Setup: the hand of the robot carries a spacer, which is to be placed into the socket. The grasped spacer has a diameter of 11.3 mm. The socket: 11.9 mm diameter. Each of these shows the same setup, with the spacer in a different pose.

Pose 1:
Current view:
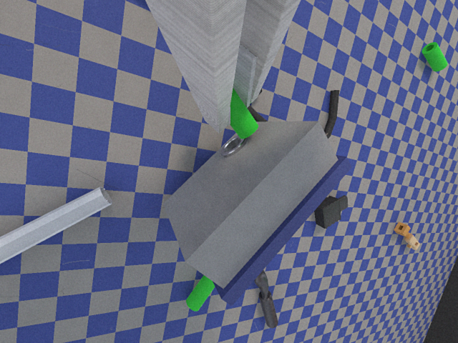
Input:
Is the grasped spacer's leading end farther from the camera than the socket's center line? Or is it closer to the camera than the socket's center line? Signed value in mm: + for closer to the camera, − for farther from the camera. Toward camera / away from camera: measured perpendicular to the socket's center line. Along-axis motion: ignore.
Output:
6.1
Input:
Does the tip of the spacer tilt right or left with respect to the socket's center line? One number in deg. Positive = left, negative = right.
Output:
0.0
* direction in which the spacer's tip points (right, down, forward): [0.58, 0.68, 0.45]

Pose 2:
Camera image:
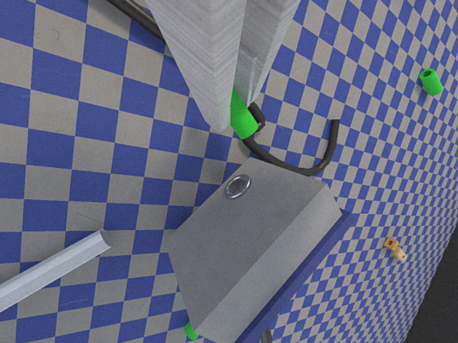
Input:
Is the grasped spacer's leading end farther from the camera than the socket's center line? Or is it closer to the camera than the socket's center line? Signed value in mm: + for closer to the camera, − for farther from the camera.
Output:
-4.7
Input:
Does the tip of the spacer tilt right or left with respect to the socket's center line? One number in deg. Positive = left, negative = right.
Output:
-1.5
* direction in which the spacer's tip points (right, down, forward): [0.58, 0.68, 0.45]

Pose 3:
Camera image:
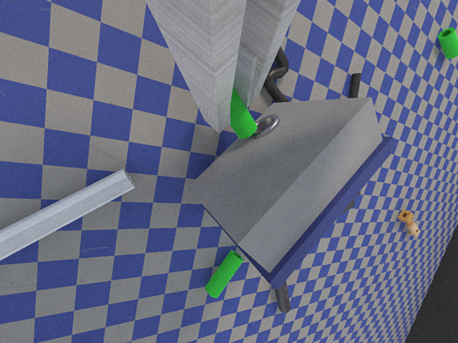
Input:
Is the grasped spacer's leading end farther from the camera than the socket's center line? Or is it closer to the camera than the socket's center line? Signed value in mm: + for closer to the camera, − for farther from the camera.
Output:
0.9
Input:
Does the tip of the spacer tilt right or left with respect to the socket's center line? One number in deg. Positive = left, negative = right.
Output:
1.5
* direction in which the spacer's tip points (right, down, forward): [0.53, 0.64, 0.56]

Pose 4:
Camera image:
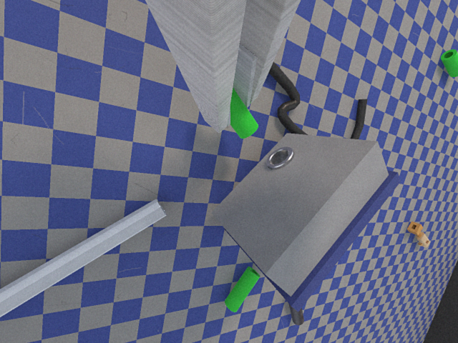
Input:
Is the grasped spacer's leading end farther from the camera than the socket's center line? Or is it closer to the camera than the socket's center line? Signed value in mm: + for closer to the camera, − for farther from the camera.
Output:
2.8
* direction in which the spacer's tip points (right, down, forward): [0.58, 0.65, 0.50]

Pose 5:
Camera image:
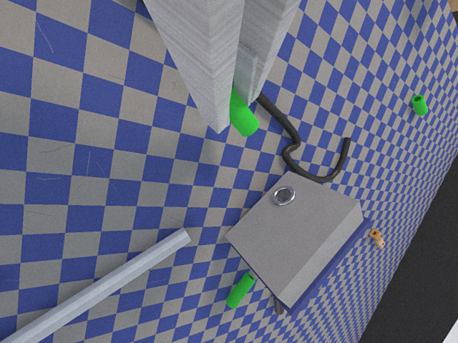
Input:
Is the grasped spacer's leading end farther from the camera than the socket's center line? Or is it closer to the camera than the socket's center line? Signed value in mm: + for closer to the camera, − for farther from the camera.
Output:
5.2
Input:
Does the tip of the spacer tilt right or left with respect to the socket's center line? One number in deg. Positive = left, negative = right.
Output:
-8.6
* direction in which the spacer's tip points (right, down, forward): [0.60, 0.52, 0.61]

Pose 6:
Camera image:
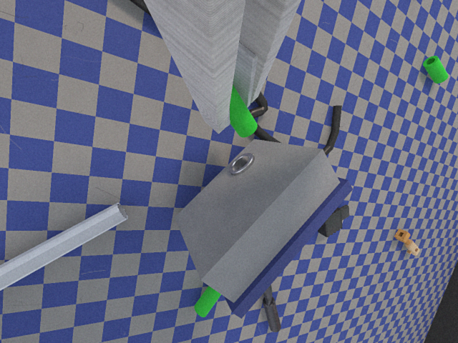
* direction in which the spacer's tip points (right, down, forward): [0.51, 0.52, 0.68]

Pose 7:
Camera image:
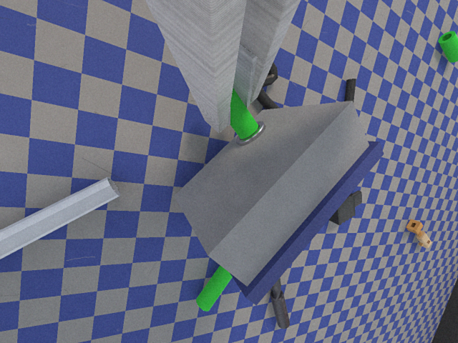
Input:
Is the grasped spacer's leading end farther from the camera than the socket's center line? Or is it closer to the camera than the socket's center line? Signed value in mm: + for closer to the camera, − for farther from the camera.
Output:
0.0
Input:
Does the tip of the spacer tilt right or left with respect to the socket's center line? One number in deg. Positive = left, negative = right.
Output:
0.0
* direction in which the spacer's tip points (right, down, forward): [0.58, 0.68, 0.45]

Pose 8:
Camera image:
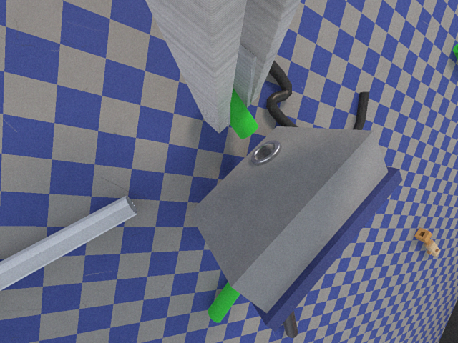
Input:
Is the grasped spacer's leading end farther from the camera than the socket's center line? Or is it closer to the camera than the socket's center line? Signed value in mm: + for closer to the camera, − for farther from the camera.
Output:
-5.1
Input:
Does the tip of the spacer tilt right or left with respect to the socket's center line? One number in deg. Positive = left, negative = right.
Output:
0.2
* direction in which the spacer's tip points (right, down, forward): [0.58, 0.68, 0.45]
